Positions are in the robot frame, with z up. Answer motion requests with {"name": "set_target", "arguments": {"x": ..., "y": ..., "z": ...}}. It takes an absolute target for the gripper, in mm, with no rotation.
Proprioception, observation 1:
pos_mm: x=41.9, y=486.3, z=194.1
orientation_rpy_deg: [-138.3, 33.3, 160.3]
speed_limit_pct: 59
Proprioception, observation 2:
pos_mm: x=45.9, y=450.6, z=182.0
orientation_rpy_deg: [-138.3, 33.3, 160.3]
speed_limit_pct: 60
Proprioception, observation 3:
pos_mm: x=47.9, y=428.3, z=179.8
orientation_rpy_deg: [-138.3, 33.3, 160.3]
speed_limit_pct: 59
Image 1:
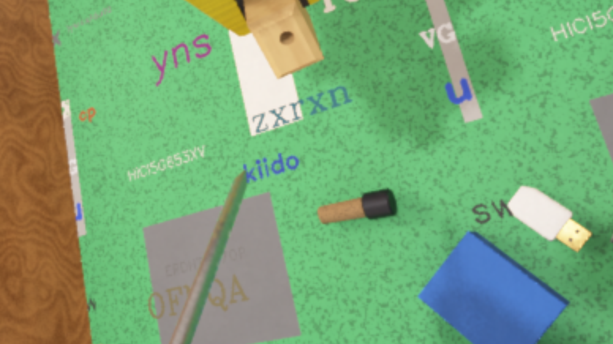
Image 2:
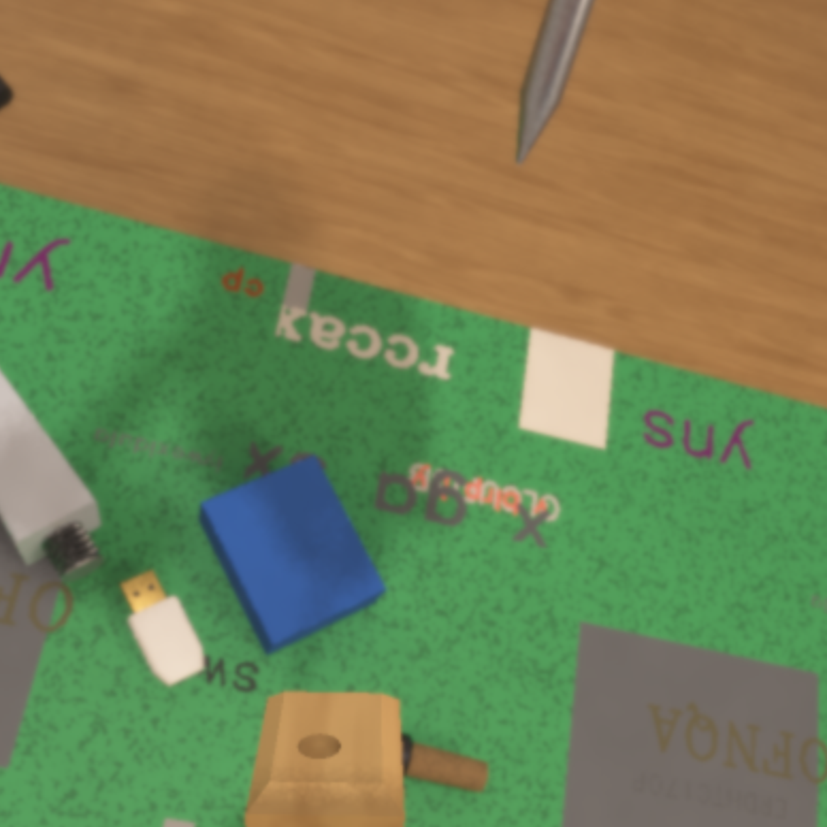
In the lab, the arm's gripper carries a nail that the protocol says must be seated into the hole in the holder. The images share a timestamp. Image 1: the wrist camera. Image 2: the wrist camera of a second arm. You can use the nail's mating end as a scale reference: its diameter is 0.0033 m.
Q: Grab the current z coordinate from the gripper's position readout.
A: 179.8 mm

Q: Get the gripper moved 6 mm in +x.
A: {"name": "set_target", "arguments": {"x": 53.9, "y": 428.3, "z": 179.8}}
